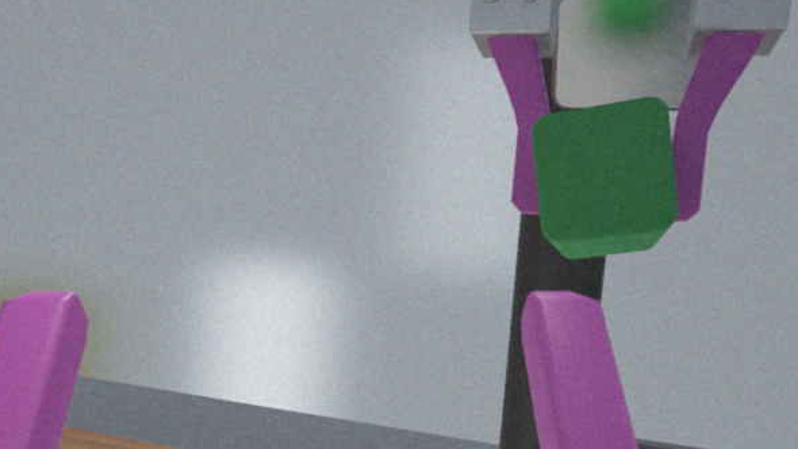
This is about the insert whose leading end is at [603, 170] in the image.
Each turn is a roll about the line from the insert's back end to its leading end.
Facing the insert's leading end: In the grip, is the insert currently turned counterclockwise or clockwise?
counterclockwise

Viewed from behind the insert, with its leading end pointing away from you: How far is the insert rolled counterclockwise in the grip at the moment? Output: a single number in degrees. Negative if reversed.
-11

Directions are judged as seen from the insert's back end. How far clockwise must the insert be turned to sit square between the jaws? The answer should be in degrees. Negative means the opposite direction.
-11

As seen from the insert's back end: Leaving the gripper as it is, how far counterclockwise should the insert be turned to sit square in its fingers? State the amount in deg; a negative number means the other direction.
+11
